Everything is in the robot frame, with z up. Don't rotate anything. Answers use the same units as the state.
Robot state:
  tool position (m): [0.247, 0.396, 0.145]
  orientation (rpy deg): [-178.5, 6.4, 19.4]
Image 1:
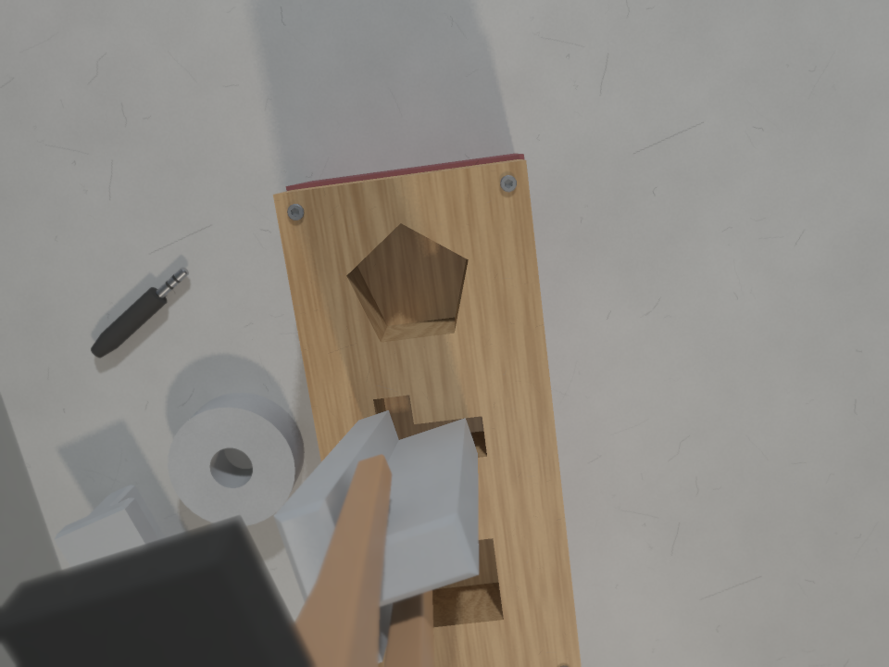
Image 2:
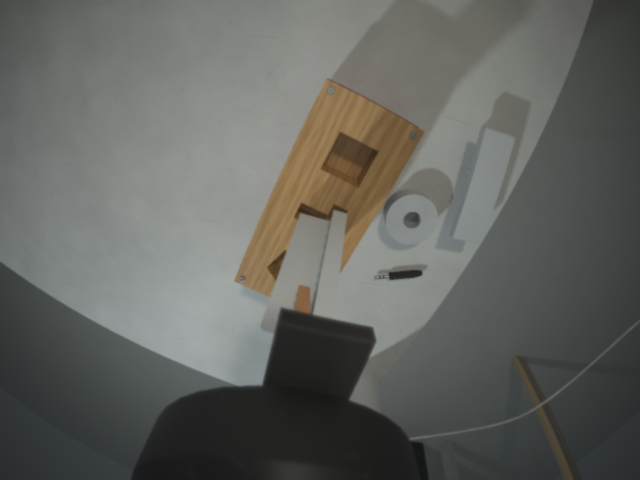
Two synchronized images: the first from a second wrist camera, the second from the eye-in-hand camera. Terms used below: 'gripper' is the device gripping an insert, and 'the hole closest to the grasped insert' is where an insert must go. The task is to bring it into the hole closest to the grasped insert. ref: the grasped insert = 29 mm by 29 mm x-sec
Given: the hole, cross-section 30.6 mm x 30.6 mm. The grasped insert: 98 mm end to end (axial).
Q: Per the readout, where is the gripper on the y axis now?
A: 0.396 m
